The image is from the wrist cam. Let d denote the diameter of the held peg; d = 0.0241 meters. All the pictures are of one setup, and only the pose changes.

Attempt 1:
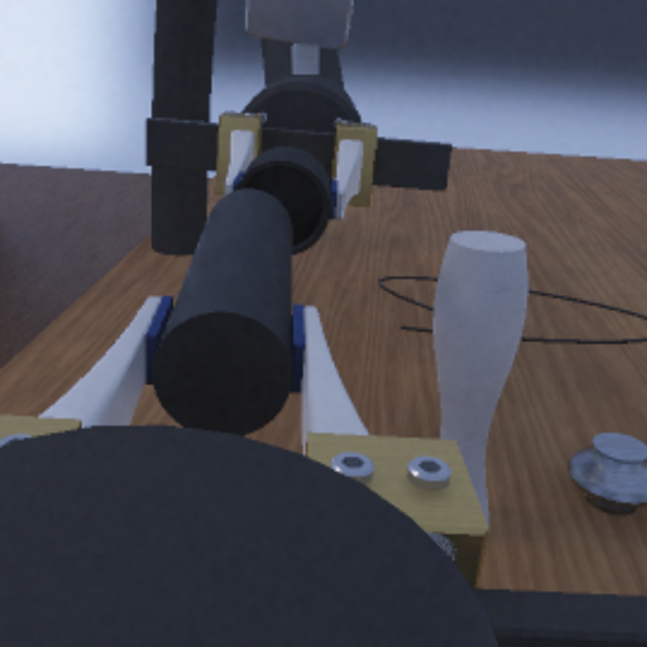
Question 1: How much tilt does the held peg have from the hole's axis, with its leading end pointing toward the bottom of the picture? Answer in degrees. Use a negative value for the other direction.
-0.3
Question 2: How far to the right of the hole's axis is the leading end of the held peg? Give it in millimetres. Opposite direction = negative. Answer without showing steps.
-7
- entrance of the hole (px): (280, 209)
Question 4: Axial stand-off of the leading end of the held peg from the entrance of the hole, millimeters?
Can't tell exactly when looking along the axis: probably 20 to 46 mm. A side view would settle it.

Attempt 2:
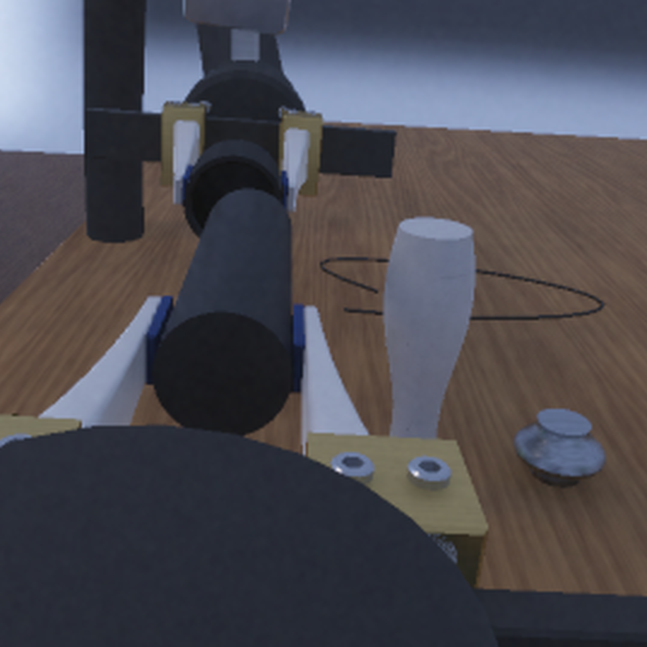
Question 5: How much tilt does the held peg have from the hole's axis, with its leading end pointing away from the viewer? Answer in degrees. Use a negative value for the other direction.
1.2
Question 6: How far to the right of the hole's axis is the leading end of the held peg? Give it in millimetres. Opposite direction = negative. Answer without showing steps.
5
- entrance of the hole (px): (233, 204)
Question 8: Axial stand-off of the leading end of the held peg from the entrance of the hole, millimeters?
Can't tell exactly from this far: probably 18 to 45 mm. A closer look would help.

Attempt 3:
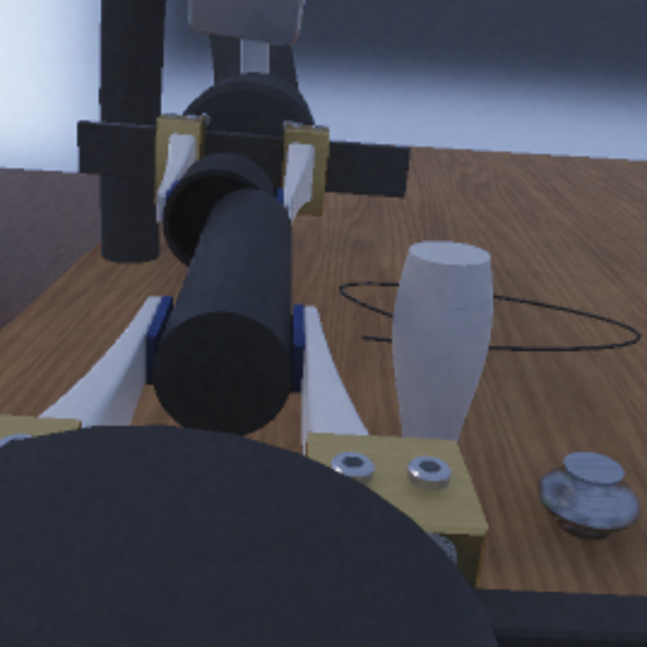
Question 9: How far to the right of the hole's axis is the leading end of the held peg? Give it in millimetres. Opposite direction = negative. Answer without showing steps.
9
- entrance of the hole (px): (217, 224)
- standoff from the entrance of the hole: 0 mm

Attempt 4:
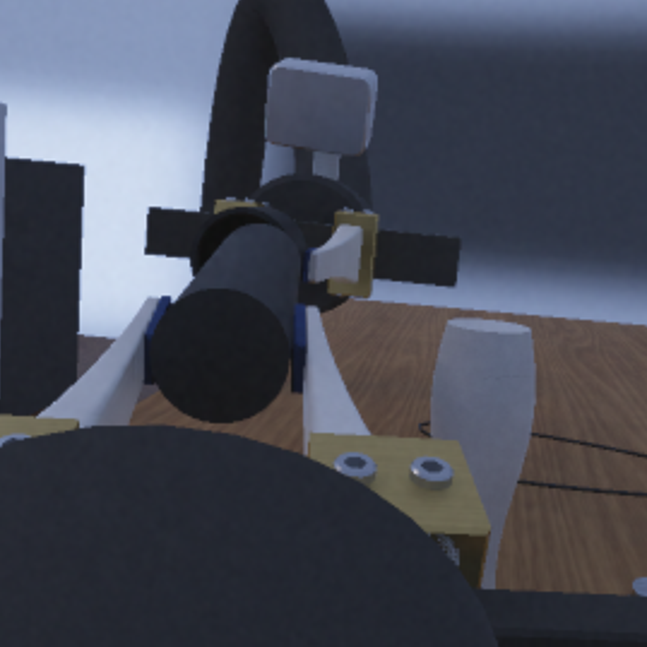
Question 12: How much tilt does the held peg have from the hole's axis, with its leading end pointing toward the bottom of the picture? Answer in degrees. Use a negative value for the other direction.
-5.2
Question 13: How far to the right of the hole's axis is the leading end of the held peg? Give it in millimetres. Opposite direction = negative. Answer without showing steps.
6
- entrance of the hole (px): (241, 260)
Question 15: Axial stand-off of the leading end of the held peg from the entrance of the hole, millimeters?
Can't tell exactly when looking along the axis: probably 0 to 23 mm. A side view would settle it.

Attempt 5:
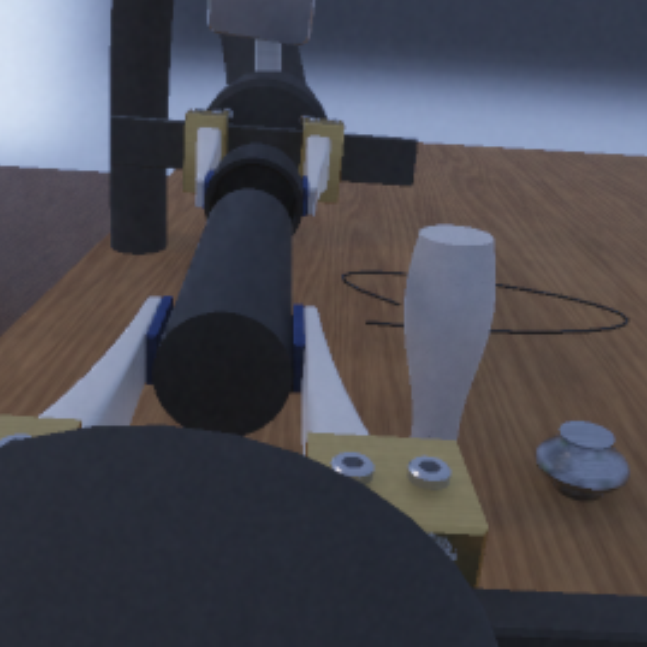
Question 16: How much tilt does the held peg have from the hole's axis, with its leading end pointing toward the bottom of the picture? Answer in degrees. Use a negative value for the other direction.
0.0
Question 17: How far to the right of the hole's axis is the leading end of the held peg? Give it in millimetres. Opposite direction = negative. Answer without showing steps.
0
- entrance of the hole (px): (253, 207)
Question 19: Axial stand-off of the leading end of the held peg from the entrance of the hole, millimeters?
Can't tell exactly when looking along the axis: probably 19 to 45 mm. A side view would settle it.

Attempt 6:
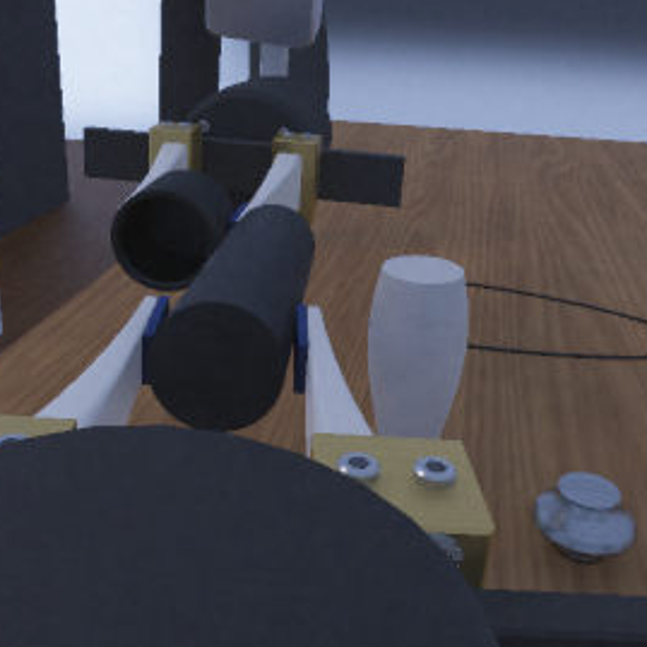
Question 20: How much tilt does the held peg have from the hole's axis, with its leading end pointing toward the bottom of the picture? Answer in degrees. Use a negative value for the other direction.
5.1
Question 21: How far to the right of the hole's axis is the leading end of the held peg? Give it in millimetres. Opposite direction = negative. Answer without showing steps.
33
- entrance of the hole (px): (162, 242)
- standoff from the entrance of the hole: 2 mm
